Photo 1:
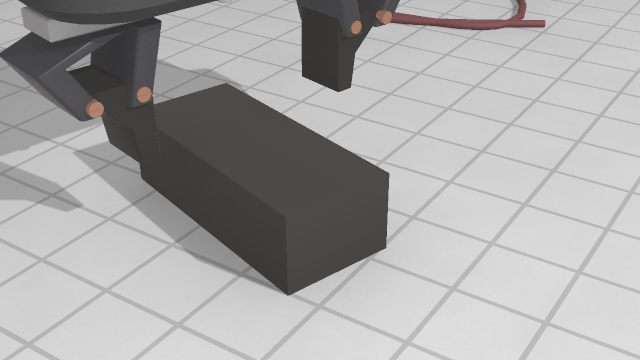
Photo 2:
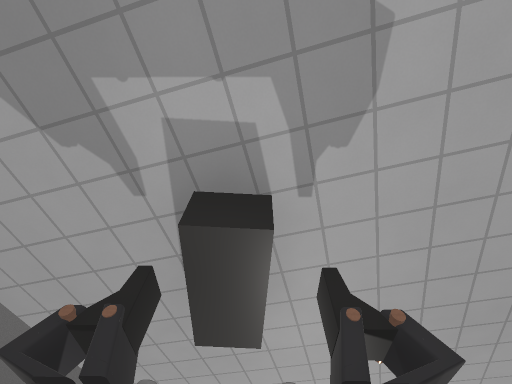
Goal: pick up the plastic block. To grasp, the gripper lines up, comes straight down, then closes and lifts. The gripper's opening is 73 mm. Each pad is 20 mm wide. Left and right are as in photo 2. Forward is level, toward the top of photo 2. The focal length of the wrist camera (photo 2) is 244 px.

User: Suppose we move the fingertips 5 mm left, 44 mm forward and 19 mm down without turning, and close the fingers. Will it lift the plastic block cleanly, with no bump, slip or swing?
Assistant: No.

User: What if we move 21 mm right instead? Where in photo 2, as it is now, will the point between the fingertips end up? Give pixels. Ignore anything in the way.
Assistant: (285, 283)
